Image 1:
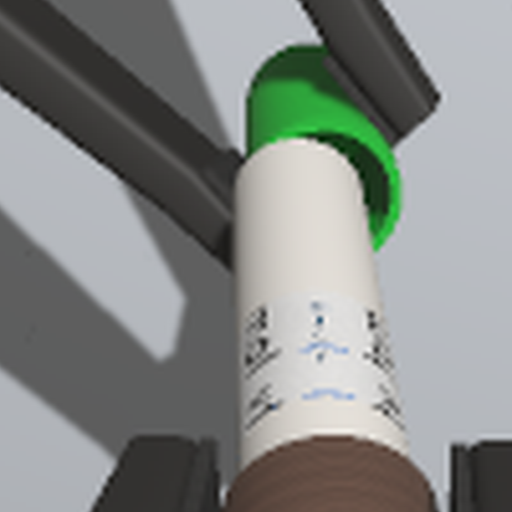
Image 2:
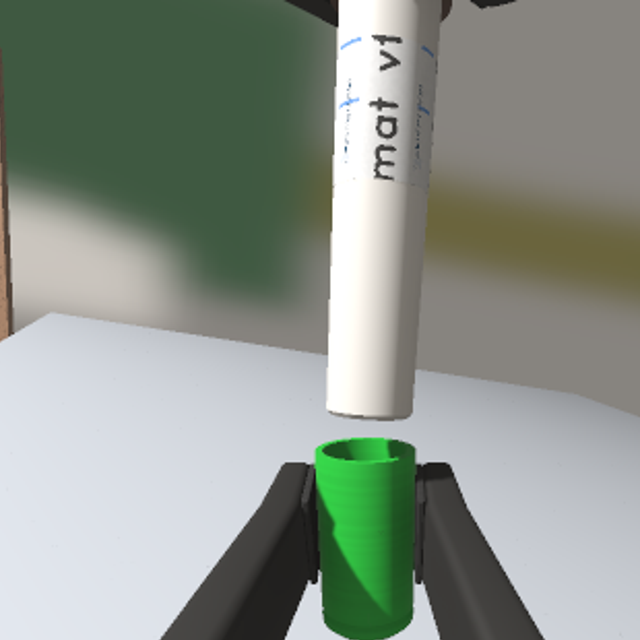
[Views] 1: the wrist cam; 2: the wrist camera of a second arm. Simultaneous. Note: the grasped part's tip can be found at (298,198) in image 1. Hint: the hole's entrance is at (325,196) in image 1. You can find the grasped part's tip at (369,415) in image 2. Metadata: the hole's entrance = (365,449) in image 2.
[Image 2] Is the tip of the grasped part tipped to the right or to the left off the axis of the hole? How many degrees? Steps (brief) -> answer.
Tip at (369,415)
50 mm back along its center line: (382,152)
If it were straight, that would be at (365,145)
The difference has a component of 17.7 px to the right
At about 5.34 px/mm, that's 17.7 / 5.34 = 3.3 mm
Its rear end leans asin(3.3 / 50) = 4° that way, so its tip points to the left
=> left, 4 degrees
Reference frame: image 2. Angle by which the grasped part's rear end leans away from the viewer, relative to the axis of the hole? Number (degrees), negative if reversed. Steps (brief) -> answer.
Tip at (369,415)
50 mm back along its center line: (382,152)
If it were straight, that would be at (365,145)
The difference has a component of 5.2 px away from the viewer
At about 1.44 px/mm, that's 5.2 / 1.44 = 3.6 mm
Its rear end leans asin(3.6 / 50) = 4° that way, so its tip points toward the viewer
=> 4
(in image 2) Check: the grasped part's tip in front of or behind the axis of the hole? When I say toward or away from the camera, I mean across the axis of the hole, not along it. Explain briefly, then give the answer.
Image 2: tip at (369,415), hole at (365,449)
Image 1: tip at (298,198), hole at (325,196)
Let g be the gap along the axis, d the offset away from image 2's camera, and s the offset to the right in image 2
s ≈ 1.0 mm
In image 2 it looks 7.3 mm out along the axis: 0.97 g + 0.25 d = 7.3
In image 1 it looks -0.4 mm out along the axis: 0.34 g + 0.76 d + 0.56 s = -0.4
Solving: g = 8.9 mm, d = -5.2 mm
=> in front
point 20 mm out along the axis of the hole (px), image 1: (333,247)
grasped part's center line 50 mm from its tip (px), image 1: (316,392)
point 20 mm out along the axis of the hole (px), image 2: (363,359)
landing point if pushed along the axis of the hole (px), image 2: (369,455)
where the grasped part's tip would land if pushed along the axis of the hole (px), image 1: (295,177)
